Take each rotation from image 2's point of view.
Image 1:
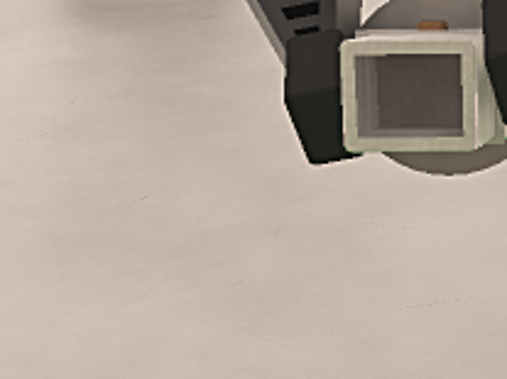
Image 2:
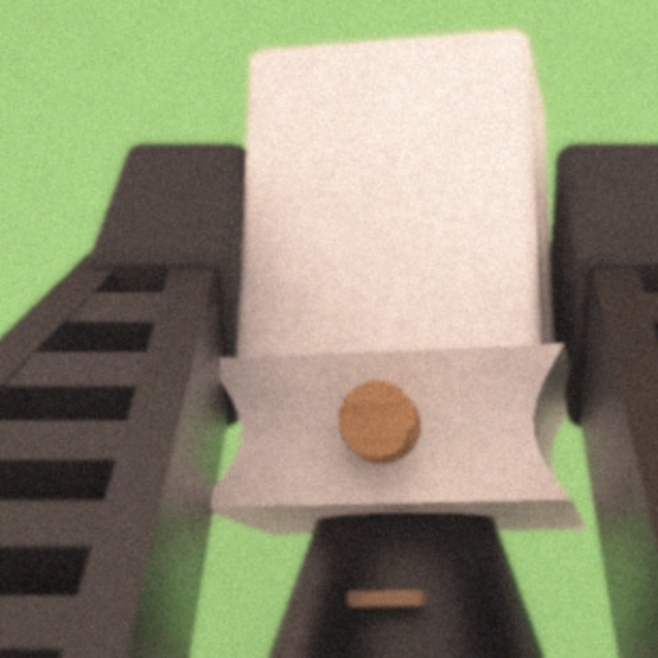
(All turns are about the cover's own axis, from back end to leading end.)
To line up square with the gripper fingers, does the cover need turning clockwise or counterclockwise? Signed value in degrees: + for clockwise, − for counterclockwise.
10
